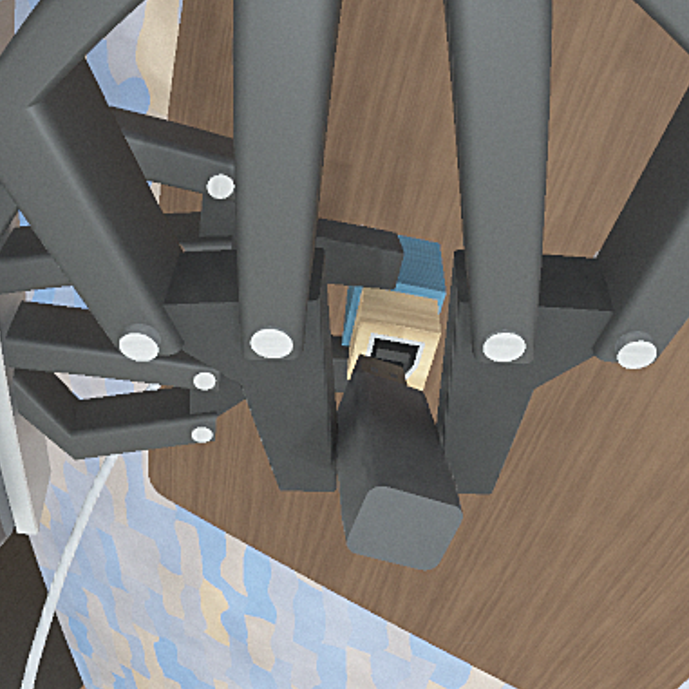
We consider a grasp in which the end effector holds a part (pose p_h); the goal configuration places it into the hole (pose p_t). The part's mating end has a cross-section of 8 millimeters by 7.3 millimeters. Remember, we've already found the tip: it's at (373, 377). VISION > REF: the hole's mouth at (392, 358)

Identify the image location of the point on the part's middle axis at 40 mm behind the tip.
(399, 504)

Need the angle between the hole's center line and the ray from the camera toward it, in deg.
35 deg

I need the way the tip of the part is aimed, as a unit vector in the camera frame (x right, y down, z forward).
[-0.09, -0.56, 0.82]

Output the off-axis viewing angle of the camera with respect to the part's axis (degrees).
24 deg

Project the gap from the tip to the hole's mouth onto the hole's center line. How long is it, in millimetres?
12 mm

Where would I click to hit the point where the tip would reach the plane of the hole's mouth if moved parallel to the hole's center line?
(374, 340)

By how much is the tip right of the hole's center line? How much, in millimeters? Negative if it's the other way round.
-3

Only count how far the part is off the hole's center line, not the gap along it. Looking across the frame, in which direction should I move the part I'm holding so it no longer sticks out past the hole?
To the right.

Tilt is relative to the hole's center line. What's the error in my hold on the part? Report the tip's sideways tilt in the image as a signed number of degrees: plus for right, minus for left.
-6°

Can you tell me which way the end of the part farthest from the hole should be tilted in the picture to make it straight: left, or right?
Left

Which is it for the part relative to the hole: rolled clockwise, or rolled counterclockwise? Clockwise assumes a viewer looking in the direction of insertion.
Clockwise

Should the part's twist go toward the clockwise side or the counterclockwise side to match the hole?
counterclockwise

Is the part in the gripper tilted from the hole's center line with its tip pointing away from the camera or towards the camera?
Away

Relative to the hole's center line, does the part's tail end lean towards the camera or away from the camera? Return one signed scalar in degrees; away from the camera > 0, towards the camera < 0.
-14

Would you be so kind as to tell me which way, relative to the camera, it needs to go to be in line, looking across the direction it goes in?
Away from the camera

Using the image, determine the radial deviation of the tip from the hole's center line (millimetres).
5 mm
